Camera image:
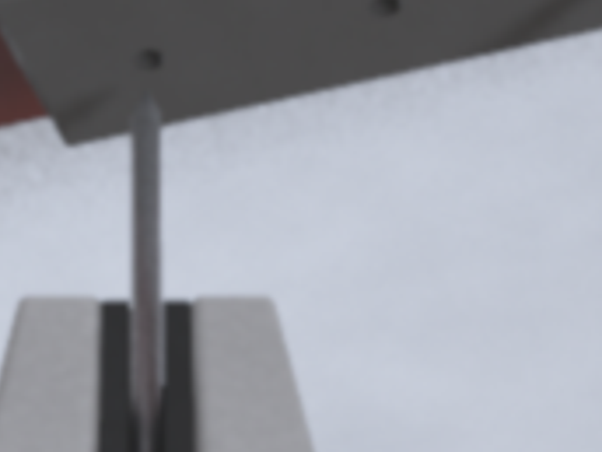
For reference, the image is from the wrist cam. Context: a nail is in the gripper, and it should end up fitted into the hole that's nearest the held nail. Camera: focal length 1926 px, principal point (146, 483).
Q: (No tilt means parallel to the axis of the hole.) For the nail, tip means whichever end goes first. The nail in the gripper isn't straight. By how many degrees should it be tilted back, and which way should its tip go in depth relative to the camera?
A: 18°, tip toward the camera
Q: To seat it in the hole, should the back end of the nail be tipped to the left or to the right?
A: right
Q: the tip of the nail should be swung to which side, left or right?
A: left
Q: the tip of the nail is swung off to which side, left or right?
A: right
